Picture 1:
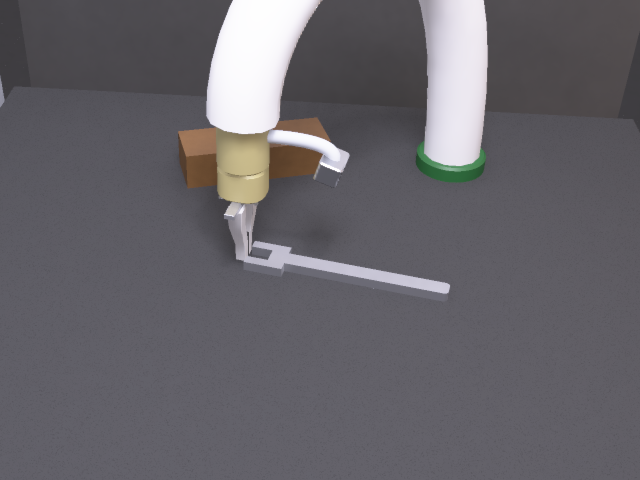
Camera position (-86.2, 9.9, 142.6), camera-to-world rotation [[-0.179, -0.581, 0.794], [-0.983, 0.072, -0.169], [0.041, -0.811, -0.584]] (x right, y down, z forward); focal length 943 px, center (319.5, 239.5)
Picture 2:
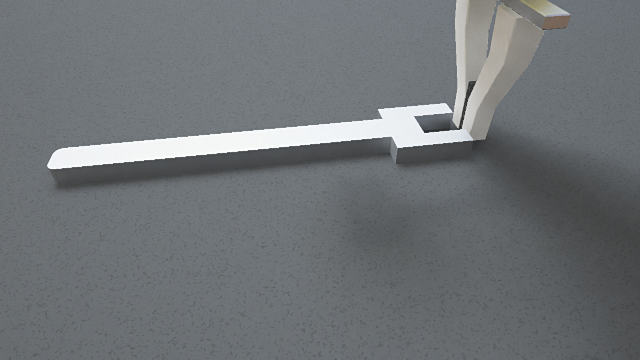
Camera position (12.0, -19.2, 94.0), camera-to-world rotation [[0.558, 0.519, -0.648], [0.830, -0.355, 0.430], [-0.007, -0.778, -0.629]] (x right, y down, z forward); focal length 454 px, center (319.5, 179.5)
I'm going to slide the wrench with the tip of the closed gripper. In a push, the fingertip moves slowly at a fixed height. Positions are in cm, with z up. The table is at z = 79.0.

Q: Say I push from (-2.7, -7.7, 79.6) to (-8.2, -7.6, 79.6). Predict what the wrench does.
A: It slides, and turns counterclockwise by about 20° (seen from above).
